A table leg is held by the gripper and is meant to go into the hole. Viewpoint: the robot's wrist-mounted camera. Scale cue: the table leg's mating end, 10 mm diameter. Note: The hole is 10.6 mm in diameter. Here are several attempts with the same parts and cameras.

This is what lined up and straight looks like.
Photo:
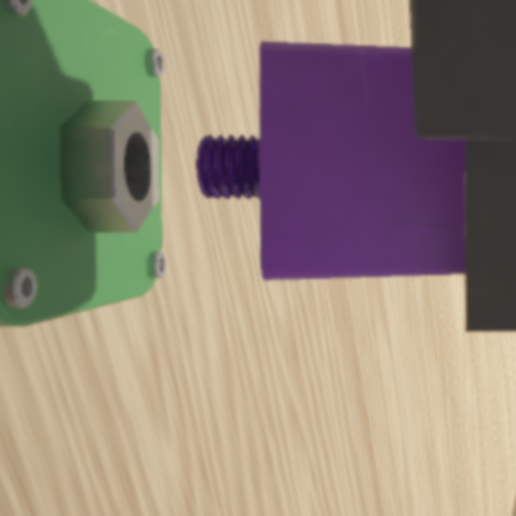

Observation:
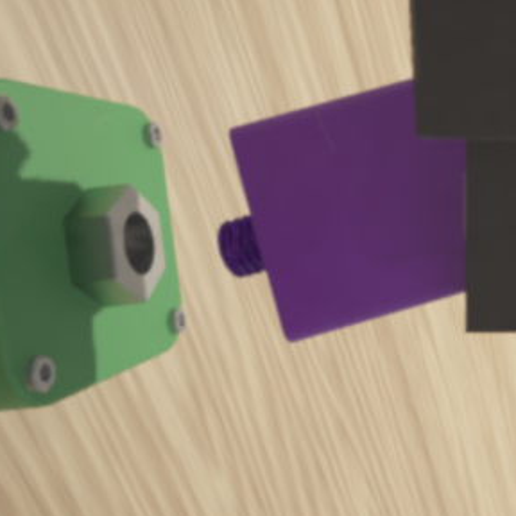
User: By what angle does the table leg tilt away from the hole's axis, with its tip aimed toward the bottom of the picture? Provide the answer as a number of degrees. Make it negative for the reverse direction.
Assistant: 9
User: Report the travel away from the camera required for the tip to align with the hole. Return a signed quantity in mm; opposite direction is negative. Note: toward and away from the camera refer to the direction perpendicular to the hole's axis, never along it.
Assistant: 0.3
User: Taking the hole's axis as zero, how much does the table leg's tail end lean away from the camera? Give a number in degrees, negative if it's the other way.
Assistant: -7
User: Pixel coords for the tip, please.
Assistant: x=232, y=250
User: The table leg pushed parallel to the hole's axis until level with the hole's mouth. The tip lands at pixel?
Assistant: x=140, y=259

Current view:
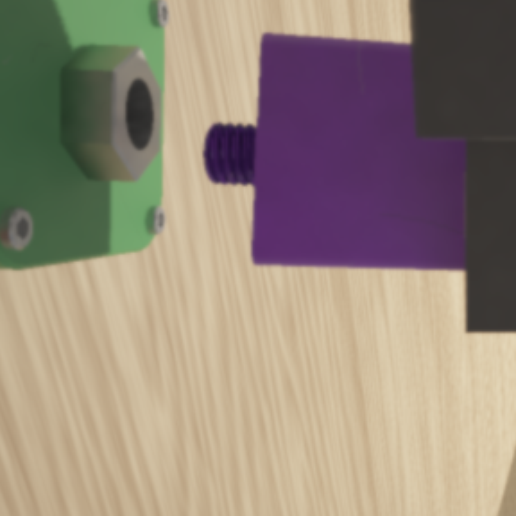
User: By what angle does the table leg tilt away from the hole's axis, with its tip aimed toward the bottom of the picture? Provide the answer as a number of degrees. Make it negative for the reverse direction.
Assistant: -1
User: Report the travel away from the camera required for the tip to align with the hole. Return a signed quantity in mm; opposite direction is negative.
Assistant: -6.6
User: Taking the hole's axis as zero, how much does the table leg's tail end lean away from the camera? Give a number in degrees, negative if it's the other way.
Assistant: -5
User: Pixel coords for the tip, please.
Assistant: x=214, y=153
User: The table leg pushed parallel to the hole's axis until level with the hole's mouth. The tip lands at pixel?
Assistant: x=157, y=151

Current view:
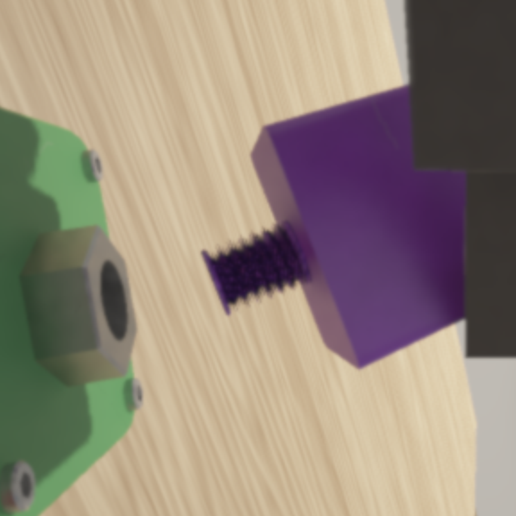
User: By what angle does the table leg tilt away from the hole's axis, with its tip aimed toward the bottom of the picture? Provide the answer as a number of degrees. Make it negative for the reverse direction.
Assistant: 12
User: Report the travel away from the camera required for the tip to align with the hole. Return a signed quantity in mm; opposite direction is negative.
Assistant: -2.8
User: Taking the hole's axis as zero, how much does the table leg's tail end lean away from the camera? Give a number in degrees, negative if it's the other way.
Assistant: 10
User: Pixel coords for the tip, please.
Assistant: x=212, y=283
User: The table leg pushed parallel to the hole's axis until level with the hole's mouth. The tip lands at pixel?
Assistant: x=120, y=299

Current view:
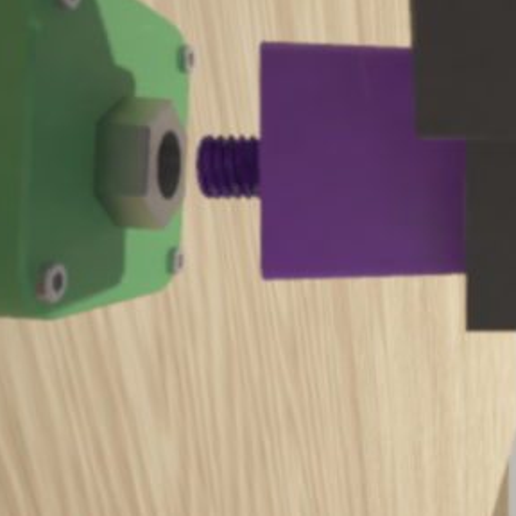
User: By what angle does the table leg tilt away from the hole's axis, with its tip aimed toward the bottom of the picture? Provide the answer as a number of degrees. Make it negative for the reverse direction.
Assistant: 4
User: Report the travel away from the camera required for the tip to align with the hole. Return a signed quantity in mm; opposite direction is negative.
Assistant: -0.1
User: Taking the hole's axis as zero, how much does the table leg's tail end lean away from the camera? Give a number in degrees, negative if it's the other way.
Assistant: -1
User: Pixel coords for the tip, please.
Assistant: x=205, y=167
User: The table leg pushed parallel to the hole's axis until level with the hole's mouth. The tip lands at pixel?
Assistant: x=169, y=164

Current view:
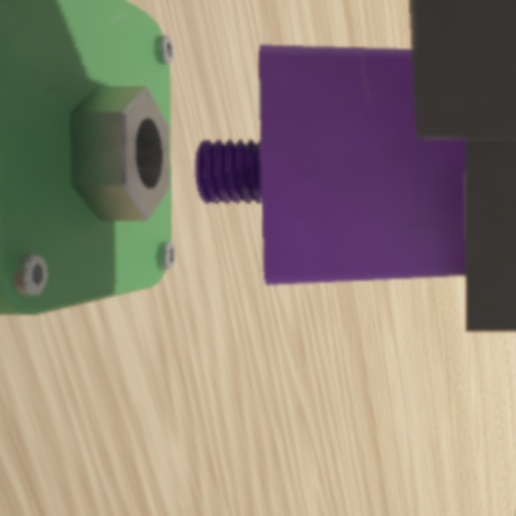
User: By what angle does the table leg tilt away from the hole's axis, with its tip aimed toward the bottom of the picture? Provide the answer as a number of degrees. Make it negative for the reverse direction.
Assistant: 1
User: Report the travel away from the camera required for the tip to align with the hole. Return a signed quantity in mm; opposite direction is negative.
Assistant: -1.6
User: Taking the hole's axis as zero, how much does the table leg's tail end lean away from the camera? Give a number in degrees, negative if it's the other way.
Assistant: 1
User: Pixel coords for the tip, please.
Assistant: x=203, y=172
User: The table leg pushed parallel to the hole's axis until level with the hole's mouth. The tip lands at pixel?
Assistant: x=154, y=171
